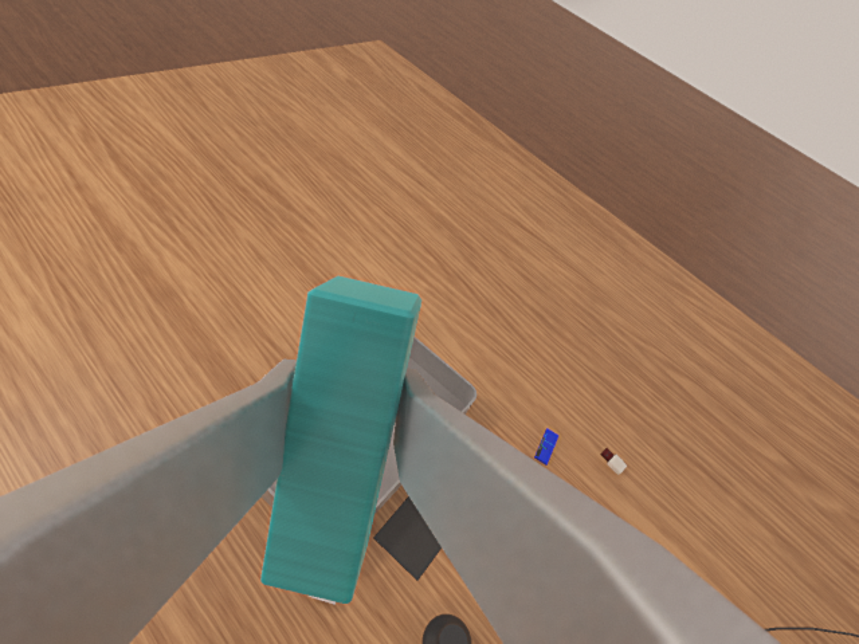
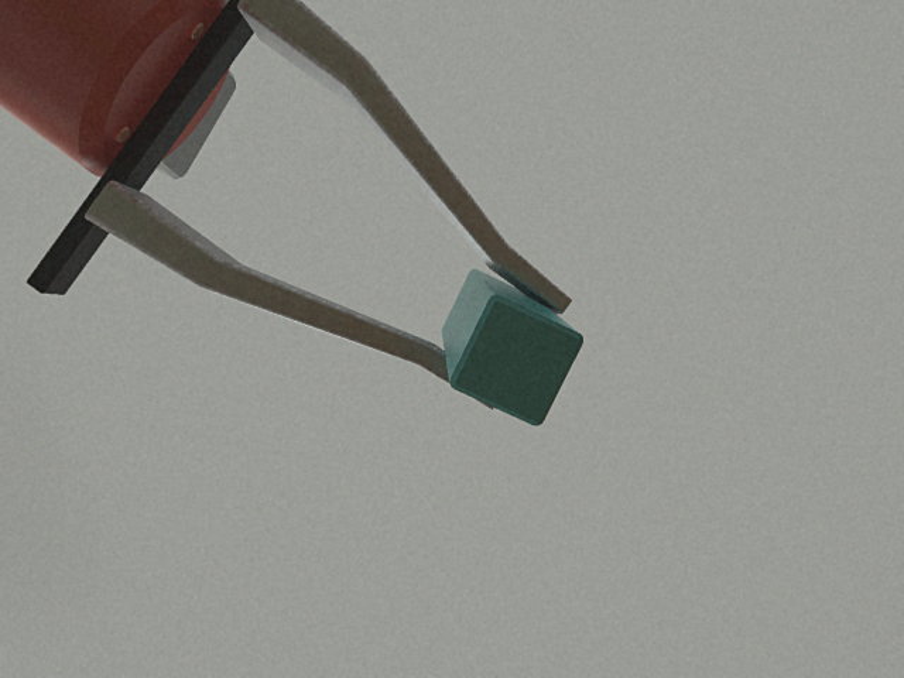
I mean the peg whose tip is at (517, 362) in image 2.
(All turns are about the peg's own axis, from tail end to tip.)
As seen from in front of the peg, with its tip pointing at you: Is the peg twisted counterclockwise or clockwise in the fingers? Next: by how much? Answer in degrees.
11° counterclockwise
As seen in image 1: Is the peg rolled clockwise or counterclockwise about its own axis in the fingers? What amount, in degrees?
11° clockwise
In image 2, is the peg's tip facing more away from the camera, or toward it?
toward
